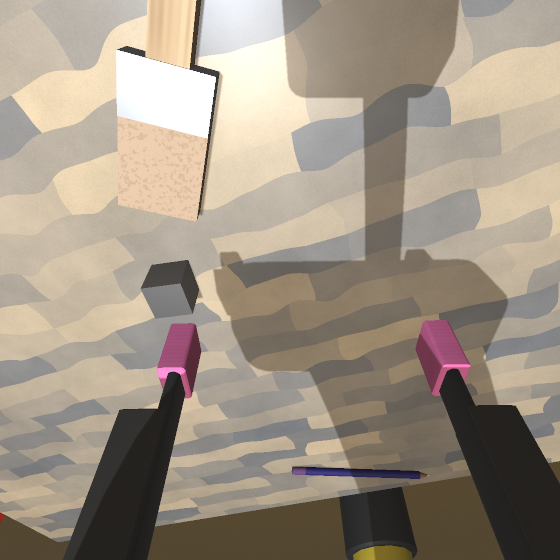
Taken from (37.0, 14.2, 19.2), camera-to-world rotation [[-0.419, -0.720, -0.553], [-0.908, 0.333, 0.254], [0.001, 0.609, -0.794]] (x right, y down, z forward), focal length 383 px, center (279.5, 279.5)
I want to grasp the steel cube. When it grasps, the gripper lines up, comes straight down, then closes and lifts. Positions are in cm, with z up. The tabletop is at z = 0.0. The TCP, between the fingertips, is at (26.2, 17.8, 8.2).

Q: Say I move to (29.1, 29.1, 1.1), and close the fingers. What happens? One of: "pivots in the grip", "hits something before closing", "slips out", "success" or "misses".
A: hits something before closing

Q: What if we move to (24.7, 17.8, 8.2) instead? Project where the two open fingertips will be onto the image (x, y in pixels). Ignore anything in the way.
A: (218, 360) and (426, 358)

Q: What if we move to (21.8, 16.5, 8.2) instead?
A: (274, 390) and (467, 388)

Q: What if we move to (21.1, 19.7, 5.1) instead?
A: (229, 364) and (389, 363)

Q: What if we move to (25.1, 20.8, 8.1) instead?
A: (155, 372) and (355, 370)

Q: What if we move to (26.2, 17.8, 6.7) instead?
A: (204, 312) and (408, 310)

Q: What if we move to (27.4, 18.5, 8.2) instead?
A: (169, 324) and (395, 321)

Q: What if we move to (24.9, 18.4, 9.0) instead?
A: (200, 375) and (416, 373)

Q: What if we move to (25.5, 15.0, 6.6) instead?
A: (270, 302) and (477, 299)
